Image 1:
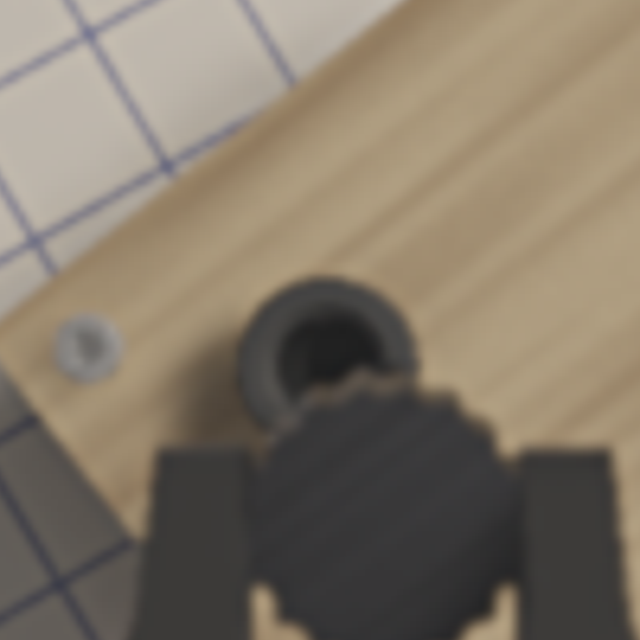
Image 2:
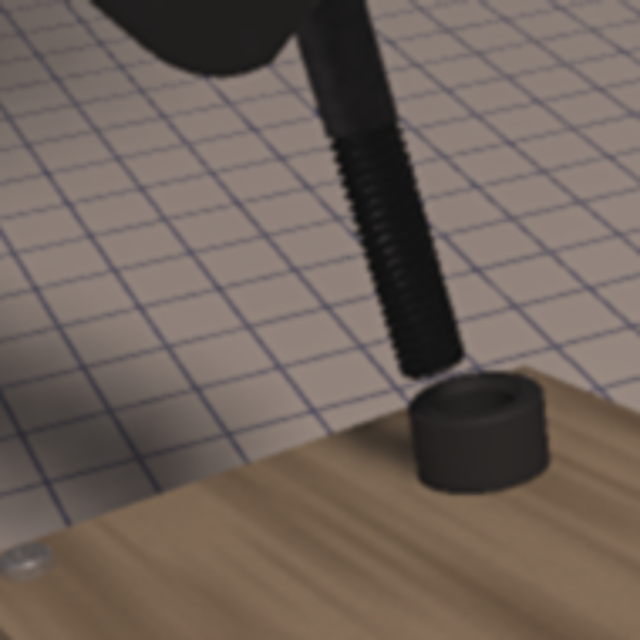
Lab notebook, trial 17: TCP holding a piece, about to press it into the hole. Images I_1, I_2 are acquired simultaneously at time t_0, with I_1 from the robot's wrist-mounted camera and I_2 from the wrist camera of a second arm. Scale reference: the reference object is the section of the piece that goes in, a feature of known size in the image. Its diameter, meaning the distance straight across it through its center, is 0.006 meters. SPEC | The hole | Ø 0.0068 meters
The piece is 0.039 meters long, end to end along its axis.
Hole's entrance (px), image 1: (324, 365)
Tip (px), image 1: (384, 406)
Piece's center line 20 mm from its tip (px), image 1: (384, 461)
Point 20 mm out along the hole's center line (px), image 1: (295, 365)
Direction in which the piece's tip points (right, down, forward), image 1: [0.00, -0.22, 0.98]
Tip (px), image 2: (433, 364)
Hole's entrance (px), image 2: (474, 394)
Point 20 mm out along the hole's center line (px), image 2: (446, 154)
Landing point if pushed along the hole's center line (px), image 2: (440, 416)
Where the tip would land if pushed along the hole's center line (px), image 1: (388, 405)
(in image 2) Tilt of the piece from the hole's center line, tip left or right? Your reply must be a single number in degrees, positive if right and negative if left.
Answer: +9
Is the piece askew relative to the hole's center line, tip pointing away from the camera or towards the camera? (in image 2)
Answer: Away
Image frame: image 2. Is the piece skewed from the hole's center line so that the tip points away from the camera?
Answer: Yes
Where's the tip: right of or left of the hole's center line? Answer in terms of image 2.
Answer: Left
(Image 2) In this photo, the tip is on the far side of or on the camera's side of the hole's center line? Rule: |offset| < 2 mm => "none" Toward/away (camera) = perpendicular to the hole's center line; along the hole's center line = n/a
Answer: Camera's side
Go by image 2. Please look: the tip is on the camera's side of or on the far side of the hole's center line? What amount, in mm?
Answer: 3.8 mm to the camera's side
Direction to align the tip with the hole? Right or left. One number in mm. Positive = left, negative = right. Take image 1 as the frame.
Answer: +4.2
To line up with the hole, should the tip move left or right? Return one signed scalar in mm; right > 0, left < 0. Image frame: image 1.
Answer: -4.2
